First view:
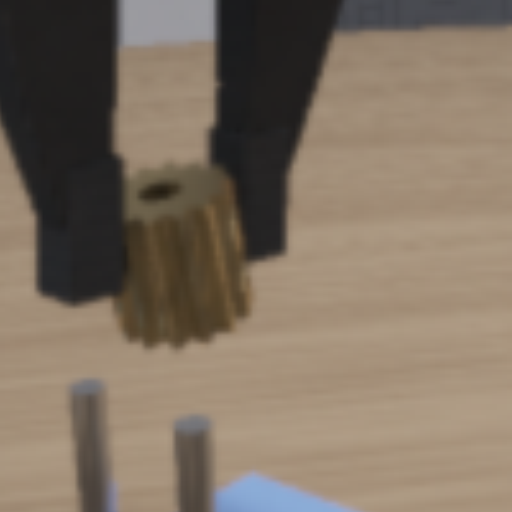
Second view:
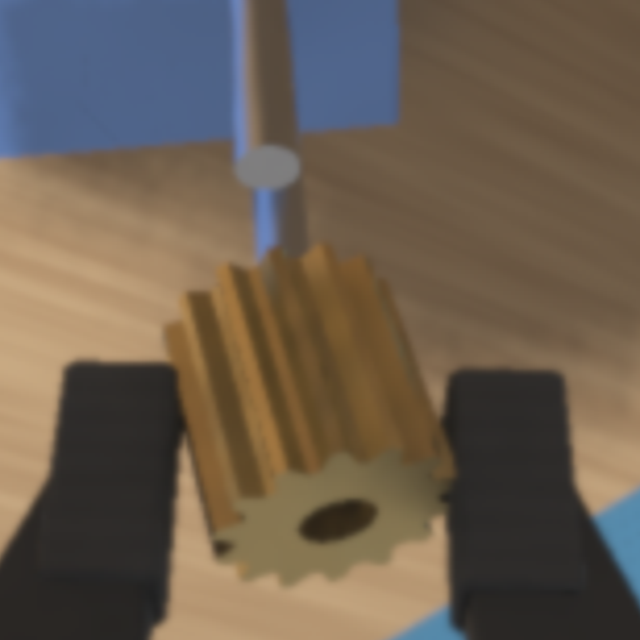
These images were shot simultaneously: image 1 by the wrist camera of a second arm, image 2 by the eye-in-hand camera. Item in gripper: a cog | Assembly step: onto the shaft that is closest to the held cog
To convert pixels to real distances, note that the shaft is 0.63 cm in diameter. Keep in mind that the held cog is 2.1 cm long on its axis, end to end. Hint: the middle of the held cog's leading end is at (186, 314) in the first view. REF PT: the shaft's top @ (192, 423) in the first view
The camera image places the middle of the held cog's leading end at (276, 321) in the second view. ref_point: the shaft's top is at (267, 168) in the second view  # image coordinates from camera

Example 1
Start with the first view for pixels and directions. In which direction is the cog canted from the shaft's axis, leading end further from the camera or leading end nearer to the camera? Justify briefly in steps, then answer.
If it were straight, the cog would be seen about 69° from end-on
It's seen about 62° from end-on
Its back end leans 69 - 62 = 7° nearer to the camera, so its leading end points further from the camera
So: Further
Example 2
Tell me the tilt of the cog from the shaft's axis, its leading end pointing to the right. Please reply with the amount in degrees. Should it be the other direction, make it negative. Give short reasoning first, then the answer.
Leading end at (186, 314)
20 mm back along its center line: (160, 197)
If it were straight, that would be at (179, 188)
The difference has a component of 18.8 px to the left
At about 6.87 px/mm, that's 18.8 / 6.87 = 2.7 mm
Its back end leans asin(2.7 / 20) = 8° that way, so its leading end points to the right
So: +8
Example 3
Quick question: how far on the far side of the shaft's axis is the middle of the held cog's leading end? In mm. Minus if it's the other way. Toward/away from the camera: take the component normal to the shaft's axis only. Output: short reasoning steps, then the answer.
The first view: leading end at (186, 314), shaft at (192, 423)
The second view: leading end at (276, 321), shaft at (267, 168)
Let g be the gap along the axis, d the offset away from the first view's camera, and s the offset to the right in the first view
s ≈ 0.0 mm
In the first view it looks 16.6 mm out along the axis: 0.91 g + 0.42 d = 16.6
In the second view it looks 0.0 mm across the axis (right is positive): -0.67 d - 0.74 s = 0.0
Solving: g = 18.2 mm, d = 0.0 mm
So: 0.0
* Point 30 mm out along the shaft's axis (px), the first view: (182, 241)
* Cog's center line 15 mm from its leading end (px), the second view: (319, 461)
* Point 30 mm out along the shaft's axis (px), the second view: (283, 432)
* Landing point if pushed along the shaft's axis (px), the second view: (267, 168)
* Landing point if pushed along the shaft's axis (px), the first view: (192, 423)
